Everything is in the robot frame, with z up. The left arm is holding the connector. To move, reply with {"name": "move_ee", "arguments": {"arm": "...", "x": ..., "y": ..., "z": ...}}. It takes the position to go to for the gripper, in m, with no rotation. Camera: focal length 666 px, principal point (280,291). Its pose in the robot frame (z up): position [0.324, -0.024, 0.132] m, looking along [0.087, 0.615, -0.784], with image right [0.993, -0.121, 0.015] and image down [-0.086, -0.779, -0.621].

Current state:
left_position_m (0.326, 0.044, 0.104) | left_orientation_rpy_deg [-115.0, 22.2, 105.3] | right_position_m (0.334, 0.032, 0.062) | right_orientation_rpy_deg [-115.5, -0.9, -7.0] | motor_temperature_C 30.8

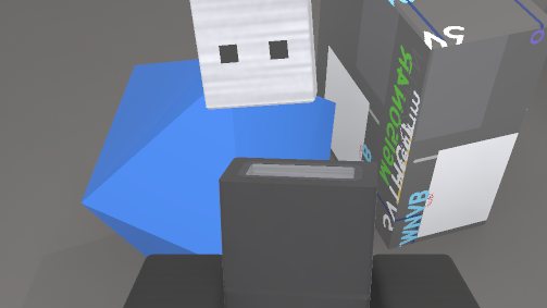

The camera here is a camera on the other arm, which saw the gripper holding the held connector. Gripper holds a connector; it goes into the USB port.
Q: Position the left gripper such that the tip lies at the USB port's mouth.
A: {"name": "move_ee", "arguments": {"arm": "left", "x": 0.330, "y": 0.040, "z": 0.097}}
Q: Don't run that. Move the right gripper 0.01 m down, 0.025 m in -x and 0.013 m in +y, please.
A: {"name": "move_ee", "arguments": {"arm": "right", "x": 0.309, "y": 0.045, "z": 0.052}}
